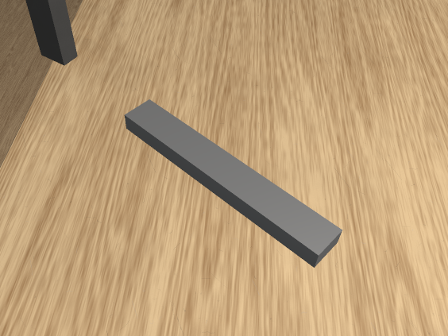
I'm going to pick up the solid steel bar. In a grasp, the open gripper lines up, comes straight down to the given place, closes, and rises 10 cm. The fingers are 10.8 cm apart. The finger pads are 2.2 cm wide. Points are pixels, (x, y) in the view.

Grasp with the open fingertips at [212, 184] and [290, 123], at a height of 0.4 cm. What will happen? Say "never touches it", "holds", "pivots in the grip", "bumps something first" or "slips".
bumps something first
